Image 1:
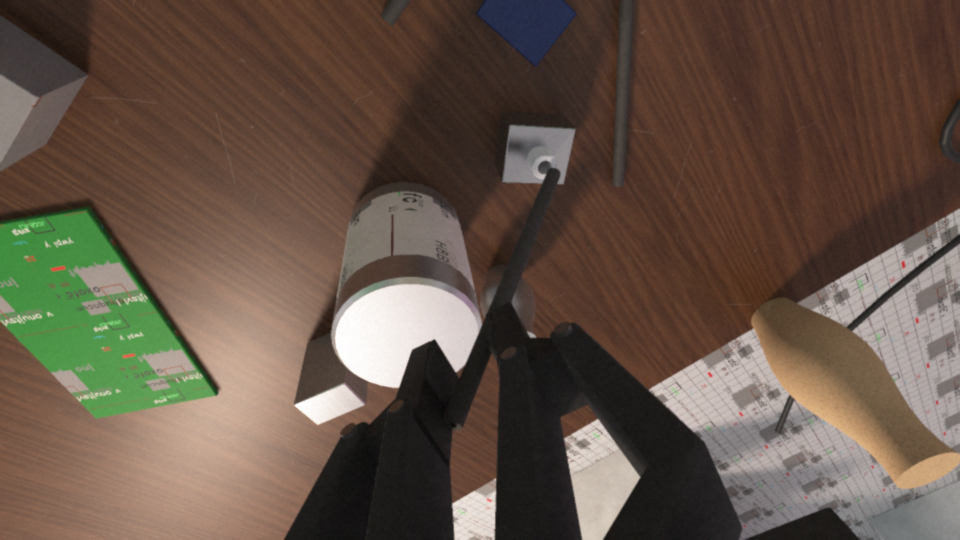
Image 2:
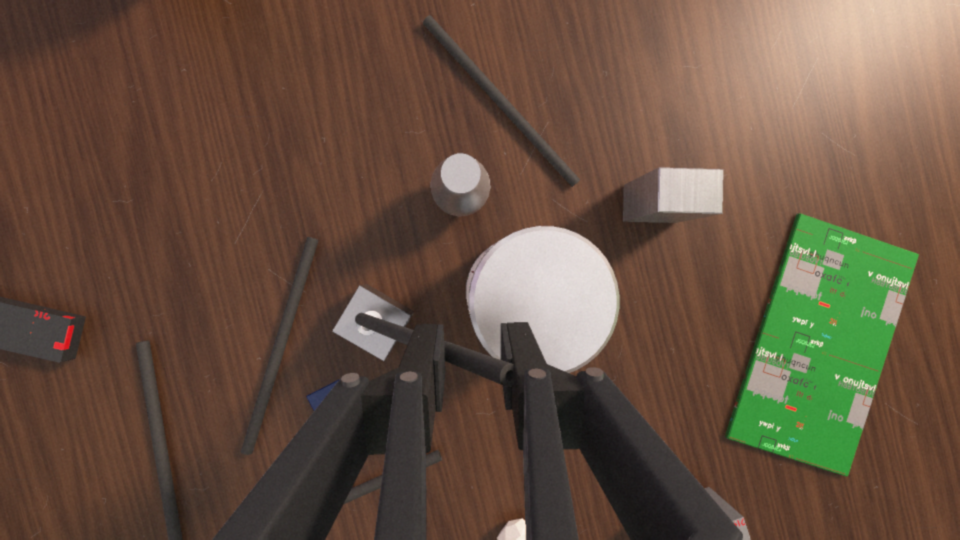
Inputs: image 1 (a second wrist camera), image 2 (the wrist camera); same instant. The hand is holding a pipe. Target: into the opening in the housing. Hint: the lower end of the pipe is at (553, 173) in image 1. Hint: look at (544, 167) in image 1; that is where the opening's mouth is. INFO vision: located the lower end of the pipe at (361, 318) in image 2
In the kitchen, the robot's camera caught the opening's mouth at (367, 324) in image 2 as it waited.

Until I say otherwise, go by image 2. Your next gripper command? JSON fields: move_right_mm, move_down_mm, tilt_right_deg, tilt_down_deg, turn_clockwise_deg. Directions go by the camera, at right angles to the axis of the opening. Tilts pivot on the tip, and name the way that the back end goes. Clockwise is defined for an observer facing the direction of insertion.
{"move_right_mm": 2.5, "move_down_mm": 3.3, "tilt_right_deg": -30, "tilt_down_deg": -1, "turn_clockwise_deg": 0}
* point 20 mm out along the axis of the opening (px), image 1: (556, 185)
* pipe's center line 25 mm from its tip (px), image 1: (541, 205)
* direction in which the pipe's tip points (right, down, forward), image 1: [0.33, -0.69, 0.65]
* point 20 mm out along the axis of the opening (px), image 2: (359, 329)
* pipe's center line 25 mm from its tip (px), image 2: (377, 325)
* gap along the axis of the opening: 3 mm
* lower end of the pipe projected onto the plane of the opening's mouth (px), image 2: (362, 318)
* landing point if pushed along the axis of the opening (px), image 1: (552, 170)
